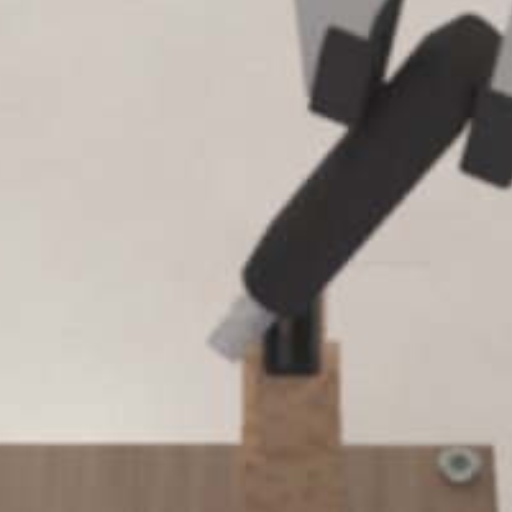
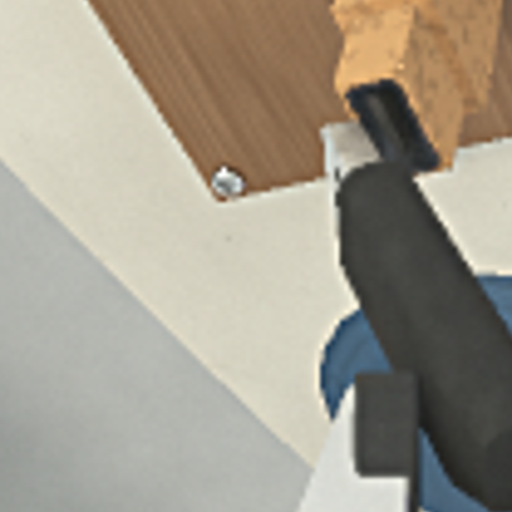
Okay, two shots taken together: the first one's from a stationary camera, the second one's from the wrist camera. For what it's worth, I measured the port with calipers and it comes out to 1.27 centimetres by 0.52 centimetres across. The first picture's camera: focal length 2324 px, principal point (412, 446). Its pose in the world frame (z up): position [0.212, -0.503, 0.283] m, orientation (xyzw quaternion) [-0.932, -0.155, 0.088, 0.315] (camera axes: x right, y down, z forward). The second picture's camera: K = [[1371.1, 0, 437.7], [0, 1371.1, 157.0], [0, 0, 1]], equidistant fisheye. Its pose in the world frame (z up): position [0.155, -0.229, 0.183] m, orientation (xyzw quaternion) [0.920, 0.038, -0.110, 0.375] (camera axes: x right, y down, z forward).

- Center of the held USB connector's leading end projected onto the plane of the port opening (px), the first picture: (237, 340)
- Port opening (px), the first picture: (292, 332)

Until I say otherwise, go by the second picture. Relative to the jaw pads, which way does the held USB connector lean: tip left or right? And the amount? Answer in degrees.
20° left
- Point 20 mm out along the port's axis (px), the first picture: (293, 218)
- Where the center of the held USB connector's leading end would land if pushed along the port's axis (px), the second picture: (347, 149)
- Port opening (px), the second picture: (393, 129)
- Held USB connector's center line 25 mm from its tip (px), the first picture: (340, 204)
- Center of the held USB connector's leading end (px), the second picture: (343, 165)
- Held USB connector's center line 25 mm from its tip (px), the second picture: (412, 288)

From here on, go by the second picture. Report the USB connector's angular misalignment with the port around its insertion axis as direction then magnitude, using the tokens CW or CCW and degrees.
CW 22

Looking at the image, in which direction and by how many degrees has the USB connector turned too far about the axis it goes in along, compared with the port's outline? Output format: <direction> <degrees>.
clockwise 22
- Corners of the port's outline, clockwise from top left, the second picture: (351, 93), (392, 83), (434, 163), (394, 172)

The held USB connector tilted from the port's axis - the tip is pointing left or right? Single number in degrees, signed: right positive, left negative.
-24

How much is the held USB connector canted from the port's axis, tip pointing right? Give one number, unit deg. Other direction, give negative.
-24

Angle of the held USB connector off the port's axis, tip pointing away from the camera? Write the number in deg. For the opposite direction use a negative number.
16

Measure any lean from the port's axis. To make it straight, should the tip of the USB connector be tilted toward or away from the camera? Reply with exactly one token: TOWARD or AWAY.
TOWARD
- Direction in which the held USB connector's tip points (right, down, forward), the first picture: [-0.52, 0.51, 0.68]
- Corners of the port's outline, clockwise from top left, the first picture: (270, 293), (313, 293), (313, 372), (270, 372)

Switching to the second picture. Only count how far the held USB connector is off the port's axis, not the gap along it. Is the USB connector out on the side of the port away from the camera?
Yes

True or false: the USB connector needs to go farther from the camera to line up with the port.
False

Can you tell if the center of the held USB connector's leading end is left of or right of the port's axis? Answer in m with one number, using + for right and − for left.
-0.0047

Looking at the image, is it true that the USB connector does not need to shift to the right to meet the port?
No
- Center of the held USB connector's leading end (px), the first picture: (236, 325)
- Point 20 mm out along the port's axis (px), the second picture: (365, 250)
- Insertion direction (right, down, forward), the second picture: [0.13, -0.66, 0.74]
